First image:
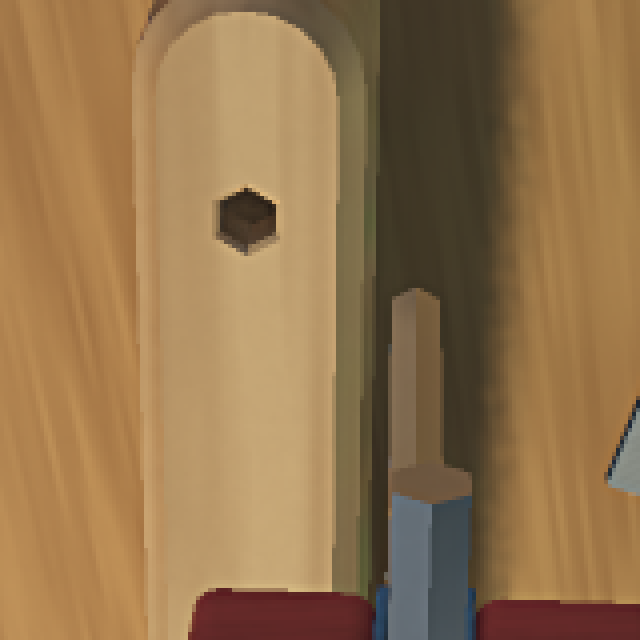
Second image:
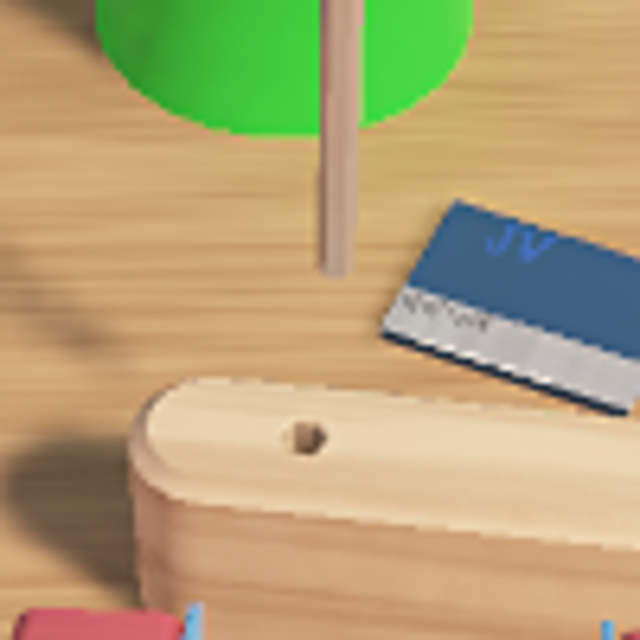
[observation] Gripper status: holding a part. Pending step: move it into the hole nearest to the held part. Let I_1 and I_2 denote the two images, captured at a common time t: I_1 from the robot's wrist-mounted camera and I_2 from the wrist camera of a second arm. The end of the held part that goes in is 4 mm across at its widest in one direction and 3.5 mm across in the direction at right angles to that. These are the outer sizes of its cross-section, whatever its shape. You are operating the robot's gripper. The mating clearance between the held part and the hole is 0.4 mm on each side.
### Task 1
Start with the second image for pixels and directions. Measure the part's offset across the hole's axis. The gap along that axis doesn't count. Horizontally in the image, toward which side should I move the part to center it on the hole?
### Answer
The left.
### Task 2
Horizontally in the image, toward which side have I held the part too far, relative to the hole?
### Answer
The right.
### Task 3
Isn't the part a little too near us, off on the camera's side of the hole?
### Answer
No
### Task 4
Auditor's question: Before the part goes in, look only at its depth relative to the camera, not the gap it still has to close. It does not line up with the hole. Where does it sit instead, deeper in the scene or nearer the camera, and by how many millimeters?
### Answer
Deeper in the scene, 12.9 mm
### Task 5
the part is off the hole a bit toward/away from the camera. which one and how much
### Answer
away, 12.9 mm
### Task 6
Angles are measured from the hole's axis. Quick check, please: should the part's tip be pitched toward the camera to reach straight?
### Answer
No
